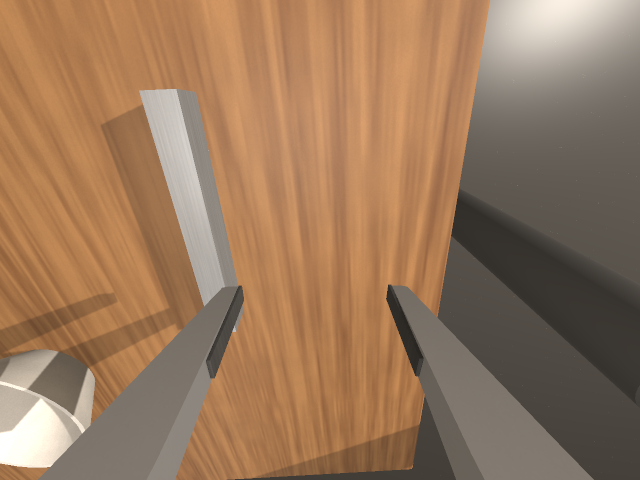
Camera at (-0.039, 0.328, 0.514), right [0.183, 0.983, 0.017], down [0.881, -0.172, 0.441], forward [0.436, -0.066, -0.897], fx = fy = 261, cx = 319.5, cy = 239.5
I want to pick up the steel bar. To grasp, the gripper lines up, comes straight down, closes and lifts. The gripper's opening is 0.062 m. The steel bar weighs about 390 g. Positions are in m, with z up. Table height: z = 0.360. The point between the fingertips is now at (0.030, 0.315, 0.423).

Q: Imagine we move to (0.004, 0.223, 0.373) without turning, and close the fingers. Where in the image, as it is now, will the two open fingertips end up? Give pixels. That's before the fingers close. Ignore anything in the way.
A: (97, 228) and (204, 227)

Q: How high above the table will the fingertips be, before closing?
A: 0.013 m

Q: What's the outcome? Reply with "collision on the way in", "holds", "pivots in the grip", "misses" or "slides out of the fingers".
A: collision on the way in
